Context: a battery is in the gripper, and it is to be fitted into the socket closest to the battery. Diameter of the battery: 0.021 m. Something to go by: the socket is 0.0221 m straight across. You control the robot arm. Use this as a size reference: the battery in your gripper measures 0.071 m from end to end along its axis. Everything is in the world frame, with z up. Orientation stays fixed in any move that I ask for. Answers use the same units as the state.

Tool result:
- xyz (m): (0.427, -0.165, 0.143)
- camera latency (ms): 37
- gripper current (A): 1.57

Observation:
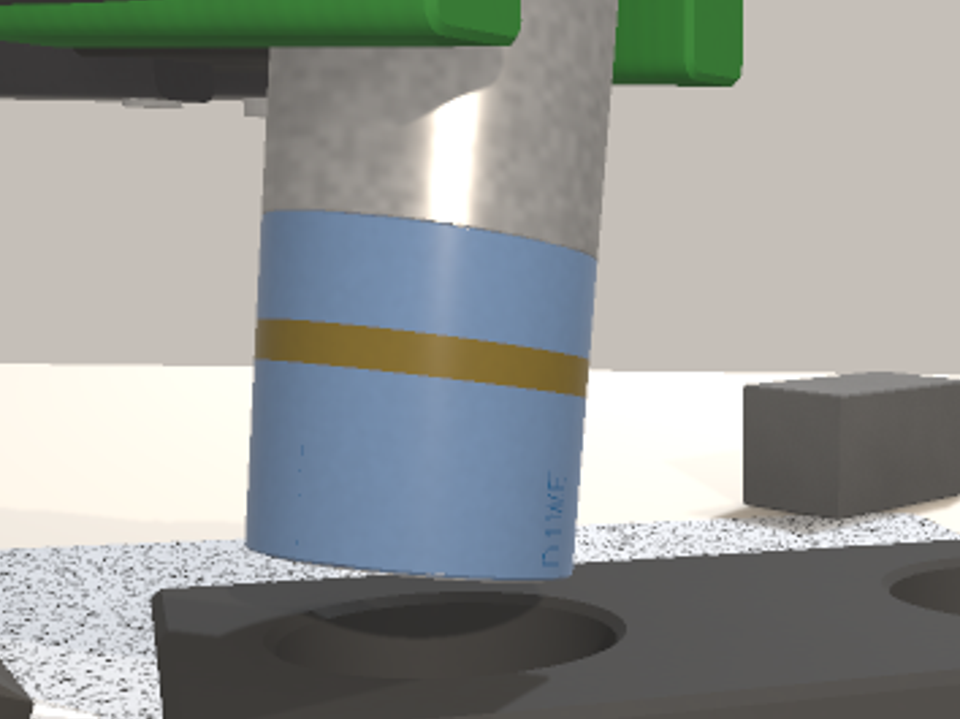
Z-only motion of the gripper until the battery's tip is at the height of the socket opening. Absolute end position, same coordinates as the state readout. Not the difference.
(0.427, -0.165, 0.139)
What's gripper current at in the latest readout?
1.57 A
